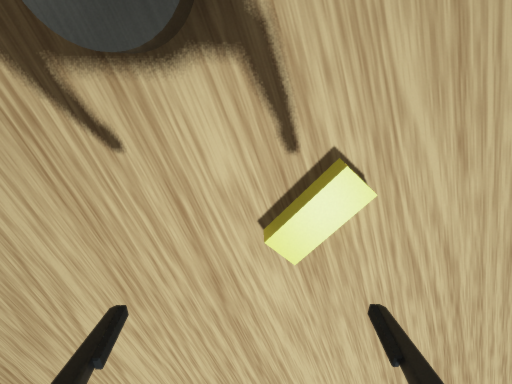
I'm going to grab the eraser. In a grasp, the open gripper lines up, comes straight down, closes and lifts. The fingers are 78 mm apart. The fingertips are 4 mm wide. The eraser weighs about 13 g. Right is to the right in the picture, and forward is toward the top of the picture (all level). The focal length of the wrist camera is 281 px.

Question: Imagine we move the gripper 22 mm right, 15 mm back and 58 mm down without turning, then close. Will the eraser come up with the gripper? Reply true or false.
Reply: false
